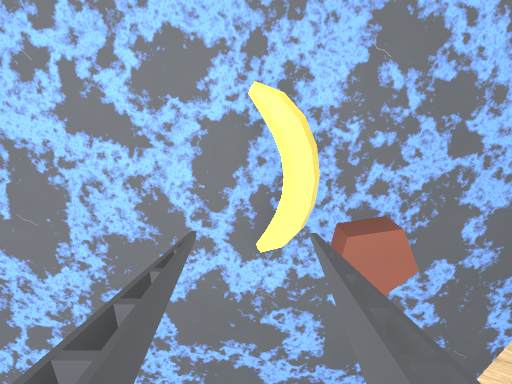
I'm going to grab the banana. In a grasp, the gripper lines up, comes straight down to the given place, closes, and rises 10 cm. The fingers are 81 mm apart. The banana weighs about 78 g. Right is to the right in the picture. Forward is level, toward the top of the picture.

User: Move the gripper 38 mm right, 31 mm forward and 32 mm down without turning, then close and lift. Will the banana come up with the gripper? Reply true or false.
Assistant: false

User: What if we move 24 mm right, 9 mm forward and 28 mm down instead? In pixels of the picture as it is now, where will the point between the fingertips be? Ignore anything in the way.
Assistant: (282, 208)

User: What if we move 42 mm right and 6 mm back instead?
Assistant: (312, 242)

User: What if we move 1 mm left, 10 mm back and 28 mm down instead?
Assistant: (253, 230)

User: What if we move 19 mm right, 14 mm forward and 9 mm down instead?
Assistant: (279, 211)

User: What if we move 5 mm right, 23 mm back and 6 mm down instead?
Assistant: (261, 258)

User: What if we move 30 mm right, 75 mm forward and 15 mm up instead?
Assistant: (307, 123)

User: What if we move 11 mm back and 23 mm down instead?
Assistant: (253, 233)

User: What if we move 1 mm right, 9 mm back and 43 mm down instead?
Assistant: (255, 221)
